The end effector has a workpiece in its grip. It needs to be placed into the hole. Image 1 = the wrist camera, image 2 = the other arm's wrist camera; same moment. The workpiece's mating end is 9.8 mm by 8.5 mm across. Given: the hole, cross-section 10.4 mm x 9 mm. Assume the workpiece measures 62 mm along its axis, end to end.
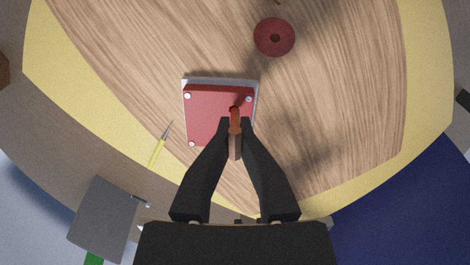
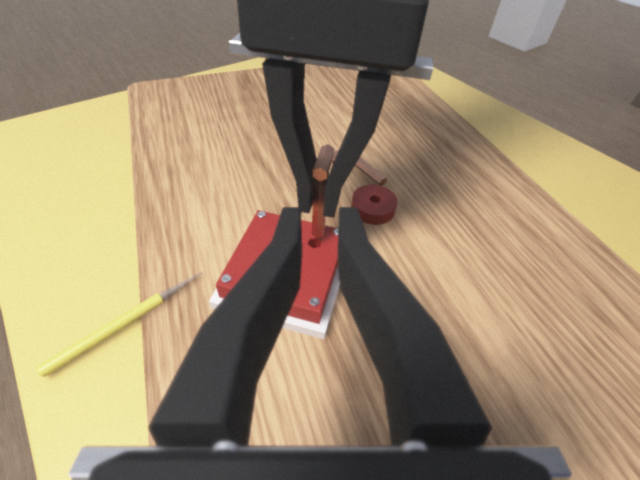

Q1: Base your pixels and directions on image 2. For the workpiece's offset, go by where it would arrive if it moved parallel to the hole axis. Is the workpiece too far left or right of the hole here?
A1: right
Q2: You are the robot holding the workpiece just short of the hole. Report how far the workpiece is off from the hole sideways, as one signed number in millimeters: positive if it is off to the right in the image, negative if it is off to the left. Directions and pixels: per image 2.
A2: +2 mm
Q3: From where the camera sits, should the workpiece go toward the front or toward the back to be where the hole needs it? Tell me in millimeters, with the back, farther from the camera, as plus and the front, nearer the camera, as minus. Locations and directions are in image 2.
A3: -2 mm
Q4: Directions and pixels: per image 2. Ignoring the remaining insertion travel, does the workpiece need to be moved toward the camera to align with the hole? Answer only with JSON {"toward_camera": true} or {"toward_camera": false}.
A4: {"toward_camera": true}
